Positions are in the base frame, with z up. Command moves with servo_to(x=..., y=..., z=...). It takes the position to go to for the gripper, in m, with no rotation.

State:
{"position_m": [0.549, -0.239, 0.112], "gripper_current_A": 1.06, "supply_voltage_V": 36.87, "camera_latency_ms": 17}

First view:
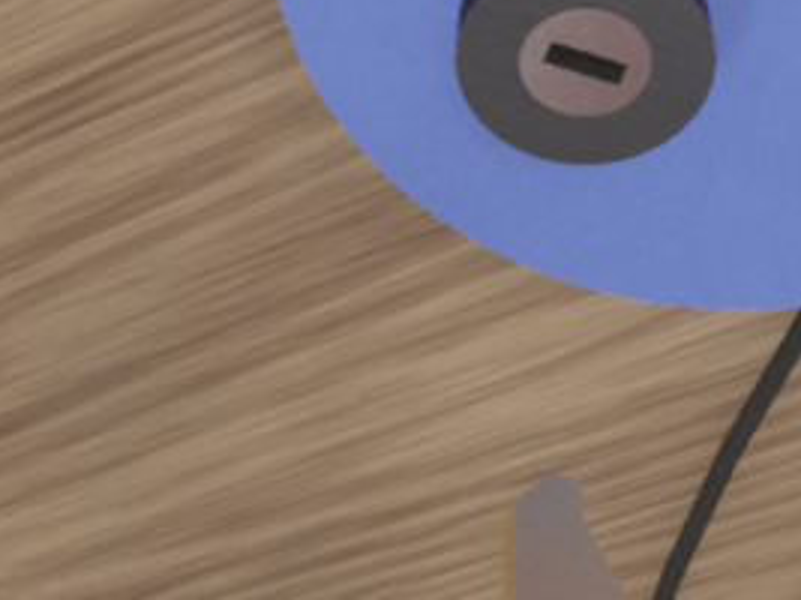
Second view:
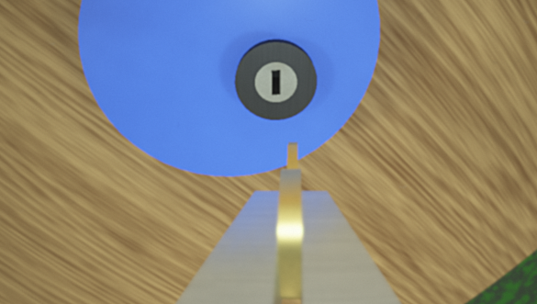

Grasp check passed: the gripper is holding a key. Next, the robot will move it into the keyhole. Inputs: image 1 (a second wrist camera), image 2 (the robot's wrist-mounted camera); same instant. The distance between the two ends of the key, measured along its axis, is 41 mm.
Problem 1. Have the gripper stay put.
servo_to(x=0.549, y=-0.239, z=0.112)
